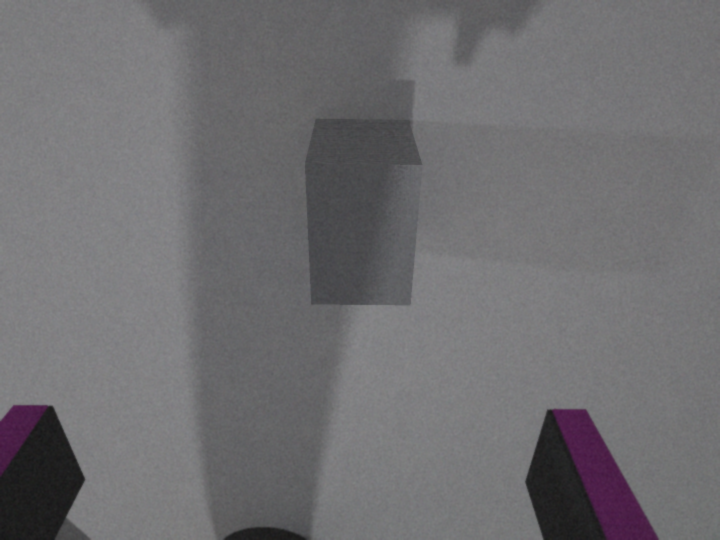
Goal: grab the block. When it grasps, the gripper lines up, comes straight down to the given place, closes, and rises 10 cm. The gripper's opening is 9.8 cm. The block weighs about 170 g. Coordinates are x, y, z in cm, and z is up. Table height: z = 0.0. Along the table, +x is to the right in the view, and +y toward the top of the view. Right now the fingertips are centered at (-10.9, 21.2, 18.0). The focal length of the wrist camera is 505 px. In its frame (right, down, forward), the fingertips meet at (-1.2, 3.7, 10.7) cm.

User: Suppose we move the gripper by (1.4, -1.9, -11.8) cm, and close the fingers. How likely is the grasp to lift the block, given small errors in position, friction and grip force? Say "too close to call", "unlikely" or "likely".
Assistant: too close to call

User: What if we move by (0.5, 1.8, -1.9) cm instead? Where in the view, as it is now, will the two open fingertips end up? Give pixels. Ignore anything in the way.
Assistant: (108, 320) and (544, 324)

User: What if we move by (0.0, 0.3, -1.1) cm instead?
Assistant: (90, 394) and (522, 397)
